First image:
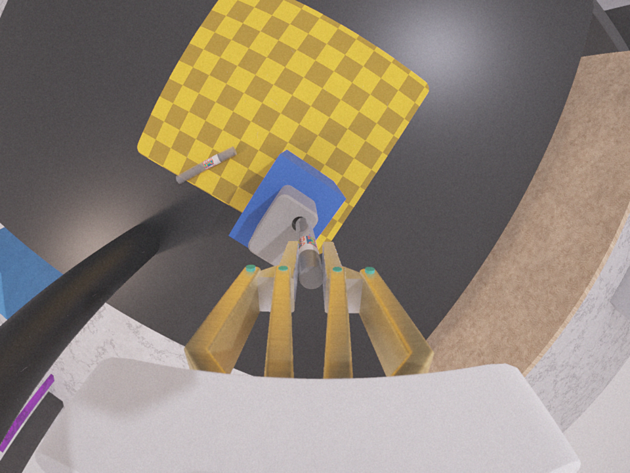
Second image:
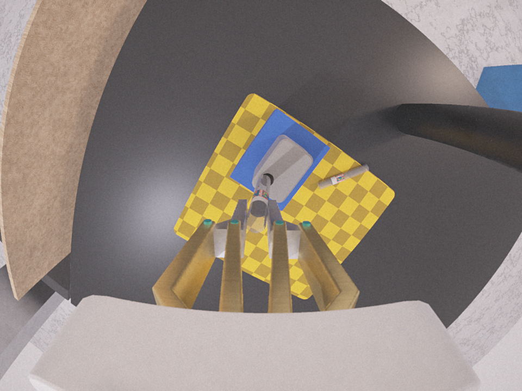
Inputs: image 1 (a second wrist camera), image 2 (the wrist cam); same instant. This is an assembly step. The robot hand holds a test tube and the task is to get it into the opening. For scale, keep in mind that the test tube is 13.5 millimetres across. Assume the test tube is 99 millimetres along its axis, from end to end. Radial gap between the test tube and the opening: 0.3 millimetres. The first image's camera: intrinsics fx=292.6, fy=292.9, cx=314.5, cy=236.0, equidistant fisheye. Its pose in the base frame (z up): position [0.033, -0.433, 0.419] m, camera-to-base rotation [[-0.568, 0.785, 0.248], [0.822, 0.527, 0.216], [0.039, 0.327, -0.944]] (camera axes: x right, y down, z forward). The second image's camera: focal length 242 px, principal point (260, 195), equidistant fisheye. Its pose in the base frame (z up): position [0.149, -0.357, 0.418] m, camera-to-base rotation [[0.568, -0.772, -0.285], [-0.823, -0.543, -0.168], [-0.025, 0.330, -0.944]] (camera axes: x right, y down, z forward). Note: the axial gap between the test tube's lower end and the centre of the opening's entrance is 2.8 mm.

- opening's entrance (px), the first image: (299, 224)
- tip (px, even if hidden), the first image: (303, 224)
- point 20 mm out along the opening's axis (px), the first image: (299, 231)
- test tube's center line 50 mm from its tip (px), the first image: (306, 245)
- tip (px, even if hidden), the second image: (264, 180)
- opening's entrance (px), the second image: (267, 179)
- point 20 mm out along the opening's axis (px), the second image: (267, 185)
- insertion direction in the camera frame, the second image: [0.02, -0.33, 0.94]
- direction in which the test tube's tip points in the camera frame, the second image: [0.07, -0.33, 0.94]
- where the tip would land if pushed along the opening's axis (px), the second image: (264, 180)
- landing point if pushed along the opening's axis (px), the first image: (303, 223)
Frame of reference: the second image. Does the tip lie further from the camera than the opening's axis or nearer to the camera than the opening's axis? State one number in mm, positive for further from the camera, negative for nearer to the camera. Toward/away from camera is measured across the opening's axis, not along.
+0.5
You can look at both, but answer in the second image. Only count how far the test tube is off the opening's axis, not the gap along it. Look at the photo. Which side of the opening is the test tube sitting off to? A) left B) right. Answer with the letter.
A
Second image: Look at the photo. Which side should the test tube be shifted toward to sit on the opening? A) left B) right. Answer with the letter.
B
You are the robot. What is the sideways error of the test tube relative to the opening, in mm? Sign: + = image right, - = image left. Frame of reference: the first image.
+3.2 mm
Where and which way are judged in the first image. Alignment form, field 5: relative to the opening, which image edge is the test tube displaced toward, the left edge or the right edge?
Right edge
